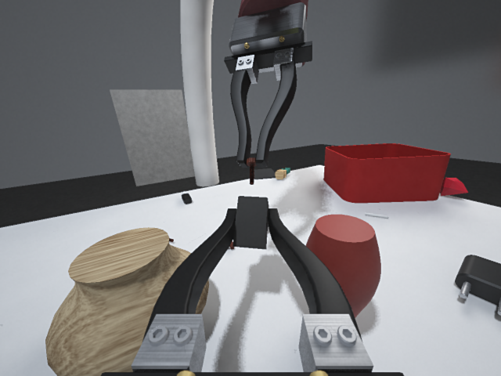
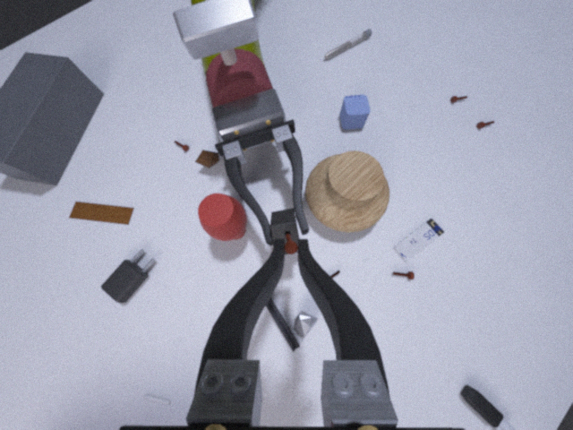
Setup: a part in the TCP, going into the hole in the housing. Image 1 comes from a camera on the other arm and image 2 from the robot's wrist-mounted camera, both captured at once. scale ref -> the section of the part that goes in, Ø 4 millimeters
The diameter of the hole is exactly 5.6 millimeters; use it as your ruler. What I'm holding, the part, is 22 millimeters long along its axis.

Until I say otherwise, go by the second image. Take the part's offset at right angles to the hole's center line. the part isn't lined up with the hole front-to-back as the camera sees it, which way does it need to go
back, away from the camera
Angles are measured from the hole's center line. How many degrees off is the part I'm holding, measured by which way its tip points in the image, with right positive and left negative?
-4°
